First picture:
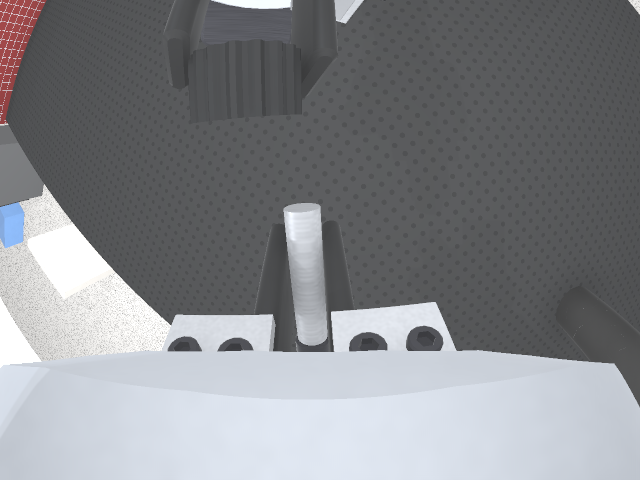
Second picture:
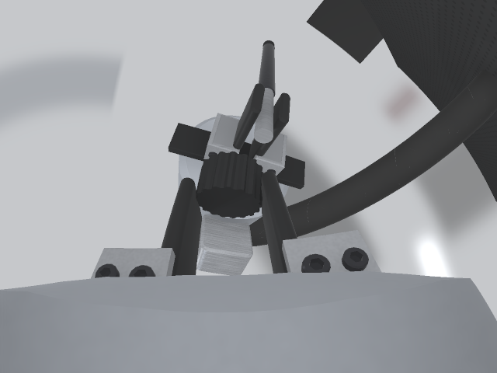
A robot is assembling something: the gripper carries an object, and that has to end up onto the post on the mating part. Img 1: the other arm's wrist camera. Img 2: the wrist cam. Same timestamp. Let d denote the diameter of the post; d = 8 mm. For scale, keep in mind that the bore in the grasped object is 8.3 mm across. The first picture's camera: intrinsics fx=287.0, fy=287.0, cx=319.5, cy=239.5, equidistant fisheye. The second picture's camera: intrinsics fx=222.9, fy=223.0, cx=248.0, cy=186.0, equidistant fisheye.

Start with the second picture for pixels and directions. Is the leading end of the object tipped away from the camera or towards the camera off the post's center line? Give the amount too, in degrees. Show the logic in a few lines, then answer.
Leading end at (232, 171)
10 mm back along its center line: (229, 195)
If it were straight, that would be at (228, 194)
The difference has a component of 1.4 px away from the camera
At about 1.69 px/mm, that's 1.4 / 1.69 = 0.8 mm
Its tail end leans asin(0.8 / 10) = 5° that way, so its leading end points towards the camera
Answer: Towards, 5°
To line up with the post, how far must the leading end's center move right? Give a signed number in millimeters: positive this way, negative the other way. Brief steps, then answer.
Leading end at (232, 171), post at (263, 136)
Gap along the axis ≈ 20.2 mm
Pushed straight on, it lands at (239, 134)
Its miss has a component of 24.3 px left
Scale that way ≈ 2.42 px/mm
Offset = 24.3 / 2.42 = 10.0 mm
Answer: 10.0
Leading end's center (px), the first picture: (246, 117)
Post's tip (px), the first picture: (301, 207)
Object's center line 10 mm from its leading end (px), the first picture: (244, 68)
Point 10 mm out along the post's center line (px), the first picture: (298, 161)
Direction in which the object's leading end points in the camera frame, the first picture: [0.01, 0.90, 0.43]
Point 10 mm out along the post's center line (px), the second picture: (262, 152)
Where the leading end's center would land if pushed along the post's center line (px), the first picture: (256, 214)
